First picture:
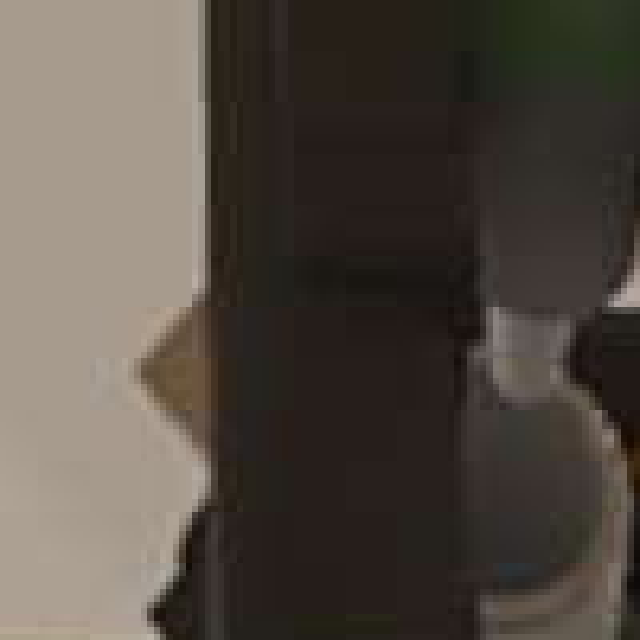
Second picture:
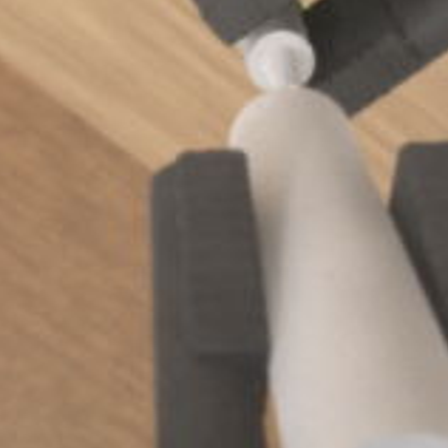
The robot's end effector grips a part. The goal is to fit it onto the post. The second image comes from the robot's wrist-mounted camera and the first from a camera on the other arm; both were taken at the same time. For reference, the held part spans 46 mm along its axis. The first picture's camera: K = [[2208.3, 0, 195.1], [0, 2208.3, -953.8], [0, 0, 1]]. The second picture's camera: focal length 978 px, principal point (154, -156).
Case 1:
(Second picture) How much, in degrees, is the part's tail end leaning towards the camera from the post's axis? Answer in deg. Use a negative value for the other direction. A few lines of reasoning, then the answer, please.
If it were straight, the part would be seen about 30° from end-on
It's seen about 30° from end-on
Its tail end leans 30 - 30 = 0°
Answer: 0
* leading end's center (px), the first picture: (487, 476)
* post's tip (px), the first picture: (524, 372)
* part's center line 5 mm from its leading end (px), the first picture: (482, 541)
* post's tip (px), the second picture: (292, 96)
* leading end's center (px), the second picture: (290, 142)
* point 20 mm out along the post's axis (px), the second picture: (325, 190)
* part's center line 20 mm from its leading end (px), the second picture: (325, 259)
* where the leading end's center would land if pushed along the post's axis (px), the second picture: (277, 99)
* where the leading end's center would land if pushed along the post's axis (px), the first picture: (499, 337)
